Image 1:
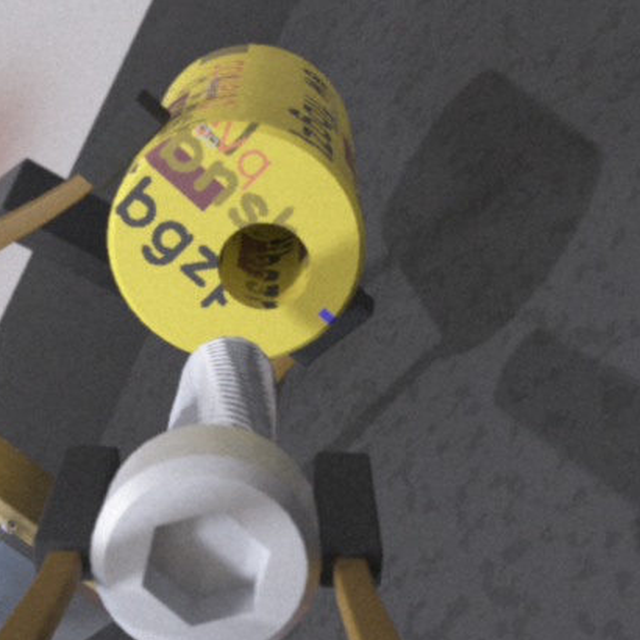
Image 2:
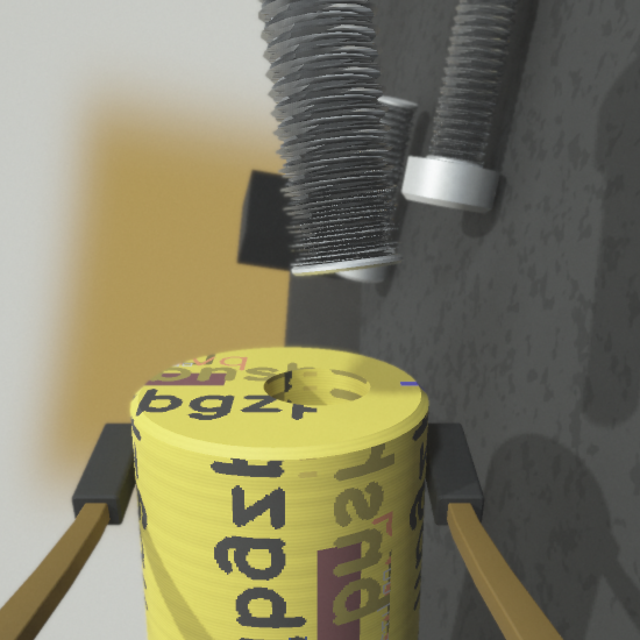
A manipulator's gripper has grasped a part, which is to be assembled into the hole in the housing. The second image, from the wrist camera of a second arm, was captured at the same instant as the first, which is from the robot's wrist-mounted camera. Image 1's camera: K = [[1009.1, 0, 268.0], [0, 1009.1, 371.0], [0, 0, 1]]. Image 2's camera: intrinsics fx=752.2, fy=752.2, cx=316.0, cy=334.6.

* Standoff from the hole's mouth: 26.7 mm
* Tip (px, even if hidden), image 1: x=229, y=379
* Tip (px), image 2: x=347, y=269
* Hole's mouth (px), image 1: x=264, y=267
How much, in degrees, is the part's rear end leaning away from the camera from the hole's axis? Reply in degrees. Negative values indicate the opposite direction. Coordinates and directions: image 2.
10
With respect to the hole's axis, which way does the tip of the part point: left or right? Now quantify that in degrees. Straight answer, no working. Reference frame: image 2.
Right, 7 degrees
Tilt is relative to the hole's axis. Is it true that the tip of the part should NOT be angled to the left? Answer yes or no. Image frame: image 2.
no
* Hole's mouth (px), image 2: x=316, y=385
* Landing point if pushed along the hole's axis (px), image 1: x=237, y=323
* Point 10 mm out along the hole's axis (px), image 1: x=262, y=285
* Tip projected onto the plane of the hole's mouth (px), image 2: x=346, y=413
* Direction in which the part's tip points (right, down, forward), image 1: [0.00, -0.30, 0.96]
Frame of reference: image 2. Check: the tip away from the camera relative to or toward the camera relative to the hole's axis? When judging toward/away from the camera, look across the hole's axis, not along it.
Toward
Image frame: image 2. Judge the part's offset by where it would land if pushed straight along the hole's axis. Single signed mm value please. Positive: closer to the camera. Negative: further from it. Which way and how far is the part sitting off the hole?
14.7
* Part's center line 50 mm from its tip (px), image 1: x=217, y=472
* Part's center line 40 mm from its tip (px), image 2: x=319, y=28
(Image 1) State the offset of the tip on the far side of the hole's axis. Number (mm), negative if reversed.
15.0
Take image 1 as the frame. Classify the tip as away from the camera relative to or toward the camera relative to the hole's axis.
Away
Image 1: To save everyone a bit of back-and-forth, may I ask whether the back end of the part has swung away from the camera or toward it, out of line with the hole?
Toward
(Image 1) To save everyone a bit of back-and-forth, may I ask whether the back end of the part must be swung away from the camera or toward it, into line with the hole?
Away
